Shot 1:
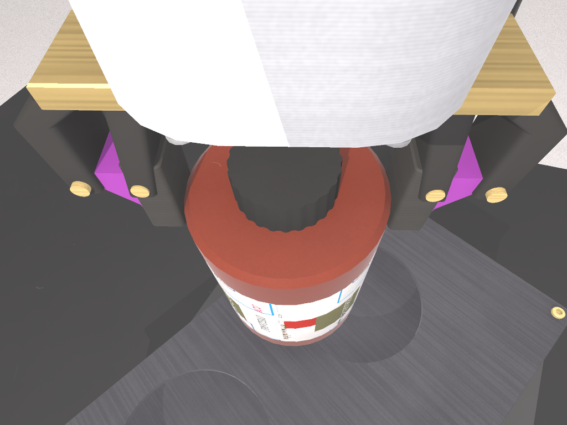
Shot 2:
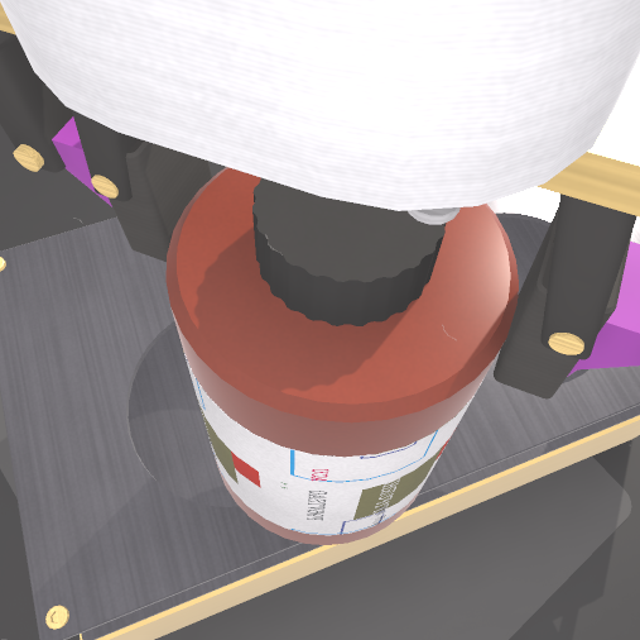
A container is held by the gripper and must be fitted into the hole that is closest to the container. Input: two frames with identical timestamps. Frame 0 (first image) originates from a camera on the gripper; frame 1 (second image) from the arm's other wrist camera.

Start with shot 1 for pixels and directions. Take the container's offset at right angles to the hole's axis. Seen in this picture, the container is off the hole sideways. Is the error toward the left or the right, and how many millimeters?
Toward the left, 30.5 mm

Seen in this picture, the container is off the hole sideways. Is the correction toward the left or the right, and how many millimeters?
Toward the right, 30.5 mm

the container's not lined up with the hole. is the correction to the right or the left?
to the right

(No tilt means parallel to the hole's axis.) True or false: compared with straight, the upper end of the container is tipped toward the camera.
True

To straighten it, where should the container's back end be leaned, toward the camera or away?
It should be leaned away from the camera.

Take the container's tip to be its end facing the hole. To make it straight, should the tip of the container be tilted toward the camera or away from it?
The tip should be tilted 7° toward the camera.
